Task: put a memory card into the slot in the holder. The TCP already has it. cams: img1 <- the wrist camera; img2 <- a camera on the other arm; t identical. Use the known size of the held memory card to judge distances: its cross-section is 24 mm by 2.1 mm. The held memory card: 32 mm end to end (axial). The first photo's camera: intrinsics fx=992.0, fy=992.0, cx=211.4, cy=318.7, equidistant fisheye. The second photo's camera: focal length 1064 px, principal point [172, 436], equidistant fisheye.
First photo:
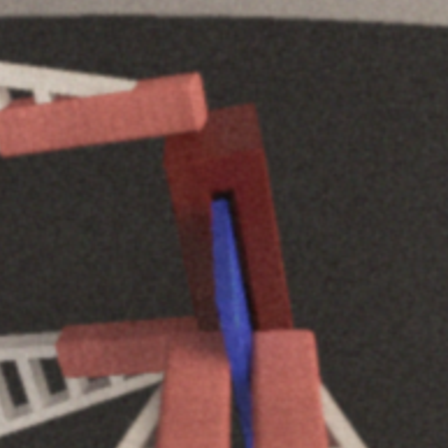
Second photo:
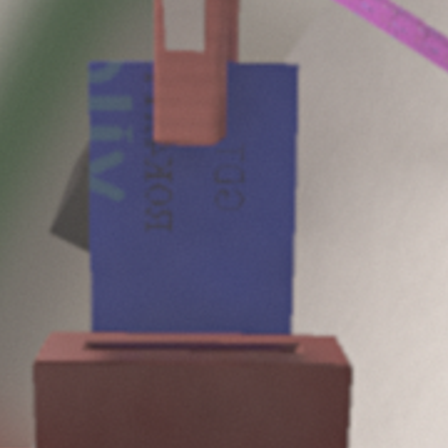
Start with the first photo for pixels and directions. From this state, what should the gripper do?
It's lined up and straight, so guide it straight in.

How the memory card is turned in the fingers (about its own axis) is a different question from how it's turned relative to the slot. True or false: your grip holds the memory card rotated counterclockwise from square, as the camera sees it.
True
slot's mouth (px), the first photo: [234, 267]
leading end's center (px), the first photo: [232, 272]
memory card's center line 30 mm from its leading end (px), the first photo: [240, 376]
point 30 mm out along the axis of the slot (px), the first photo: [242, 370]
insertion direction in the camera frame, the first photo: [-0.02, -0.48, 0.87]
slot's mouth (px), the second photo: [193, 346]
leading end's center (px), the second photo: [191, 332]
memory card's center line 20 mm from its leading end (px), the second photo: [193, 164]
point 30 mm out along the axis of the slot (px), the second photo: [195, 94]
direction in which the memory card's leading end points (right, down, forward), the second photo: [-0.01, 0.95, 0.32]
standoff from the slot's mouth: 1.8 mm
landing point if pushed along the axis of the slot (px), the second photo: [191, 347]
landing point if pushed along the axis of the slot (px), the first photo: [231, 267]

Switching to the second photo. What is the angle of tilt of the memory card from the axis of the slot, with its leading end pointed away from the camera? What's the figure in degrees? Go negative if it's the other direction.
0
